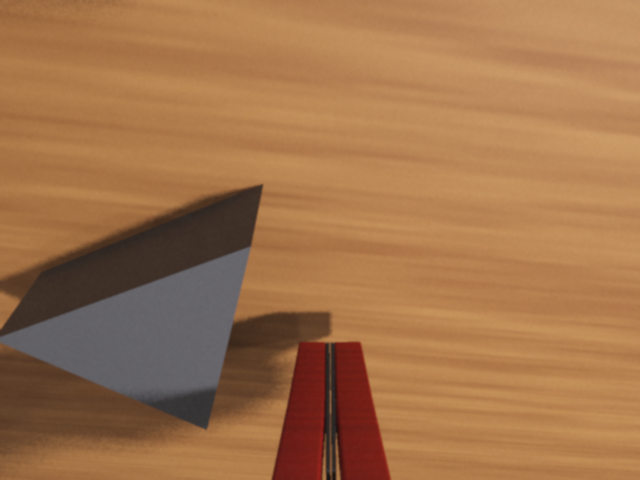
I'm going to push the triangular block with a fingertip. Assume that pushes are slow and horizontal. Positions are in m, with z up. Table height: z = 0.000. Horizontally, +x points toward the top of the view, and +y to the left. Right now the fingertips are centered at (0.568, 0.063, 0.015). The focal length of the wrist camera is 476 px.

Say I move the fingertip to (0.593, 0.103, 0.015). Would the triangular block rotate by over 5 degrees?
Yes.
